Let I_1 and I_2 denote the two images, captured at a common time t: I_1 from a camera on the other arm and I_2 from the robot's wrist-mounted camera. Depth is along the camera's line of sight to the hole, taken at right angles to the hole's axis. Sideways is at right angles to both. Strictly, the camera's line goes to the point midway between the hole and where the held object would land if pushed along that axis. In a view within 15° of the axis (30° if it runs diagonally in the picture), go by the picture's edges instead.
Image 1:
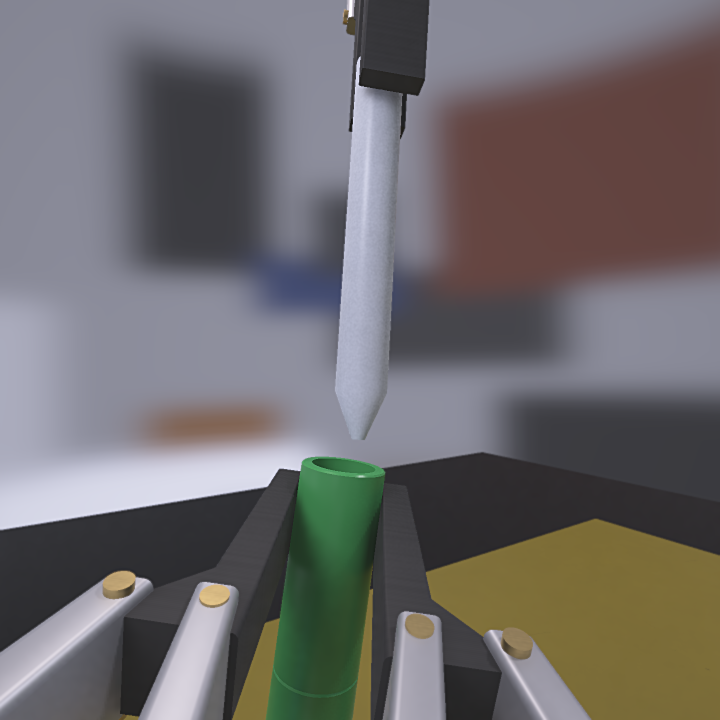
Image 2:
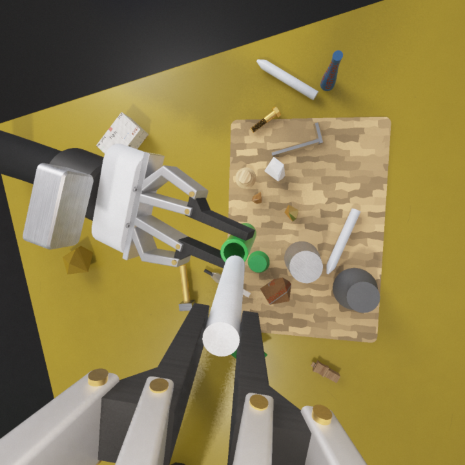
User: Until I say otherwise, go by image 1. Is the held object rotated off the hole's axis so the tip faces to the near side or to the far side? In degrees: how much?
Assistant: Near side, 5.5°
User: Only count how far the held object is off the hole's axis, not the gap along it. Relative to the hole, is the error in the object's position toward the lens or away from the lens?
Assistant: Away from the lens
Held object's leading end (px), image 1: [358, 439]
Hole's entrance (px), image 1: [343, 465]
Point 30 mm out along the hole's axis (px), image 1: [359, 351]
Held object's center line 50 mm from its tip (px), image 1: [368, 261]
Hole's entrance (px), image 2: [234, 252]
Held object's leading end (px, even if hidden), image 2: [235, 260]
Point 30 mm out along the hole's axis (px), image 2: [226, 265]
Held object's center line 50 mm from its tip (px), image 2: [231, 283]
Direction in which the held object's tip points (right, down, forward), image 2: [0.06, -0.18, 0.98]
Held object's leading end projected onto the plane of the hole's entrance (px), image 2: [237, 257]
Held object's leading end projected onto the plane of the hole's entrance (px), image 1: [354, 464]
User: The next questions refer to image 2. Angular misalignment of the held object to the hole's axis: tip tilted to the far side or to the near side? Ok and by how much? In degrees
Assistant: Far side, 5.3°
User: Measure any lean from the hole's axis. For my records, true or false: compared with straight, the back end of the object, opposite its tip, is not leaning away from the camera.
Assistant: True
